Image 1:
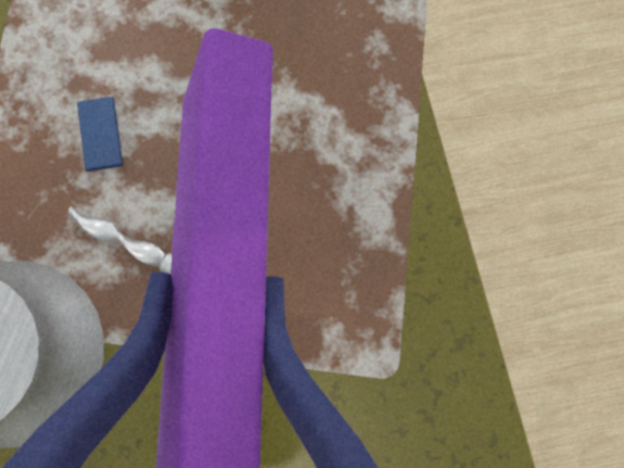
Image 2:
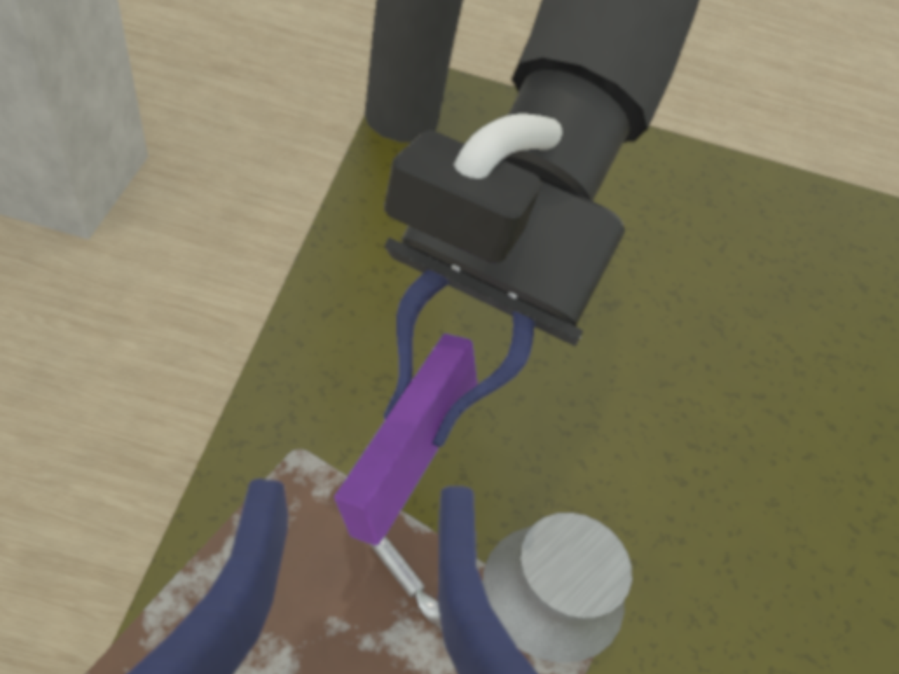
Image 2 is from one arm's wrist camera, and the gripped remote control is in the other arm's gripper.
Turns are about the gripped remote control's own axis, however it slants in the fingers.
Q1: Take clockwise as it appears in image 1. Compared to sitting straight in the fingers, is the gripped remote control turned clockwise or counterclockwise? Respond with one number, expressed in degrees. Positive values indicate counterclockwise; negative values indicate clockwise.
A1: -18.1
